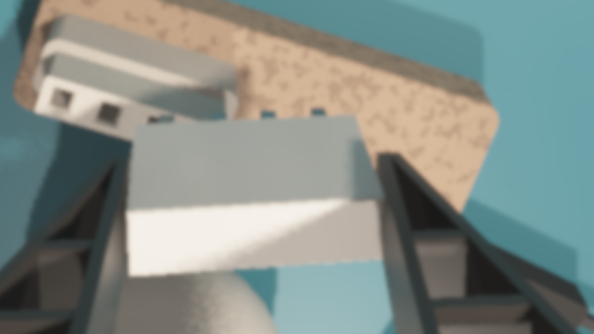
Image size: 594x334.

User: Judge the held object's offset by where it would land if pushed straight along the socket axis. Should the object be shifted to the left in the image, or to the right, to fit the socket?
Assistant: It should be shifted to the left.

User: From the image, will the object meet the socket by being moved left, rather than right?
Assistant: Yes

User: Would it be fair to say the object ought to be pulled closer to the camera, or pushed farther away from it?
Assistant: pushed

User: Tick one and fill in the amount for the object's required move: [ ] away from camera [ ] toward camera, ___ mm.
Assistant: Away from camera, 4 mm

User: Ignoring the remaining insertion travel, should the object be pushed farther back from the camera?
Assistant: Yes.

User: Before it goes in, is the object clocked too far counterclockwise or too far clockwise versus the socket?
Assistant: counterclockwise

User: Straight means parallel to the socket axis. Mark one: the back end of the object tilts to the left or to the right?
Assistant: right

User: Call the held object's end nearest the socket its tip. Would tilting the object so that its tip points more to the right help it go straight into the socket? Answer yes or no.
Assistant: yes
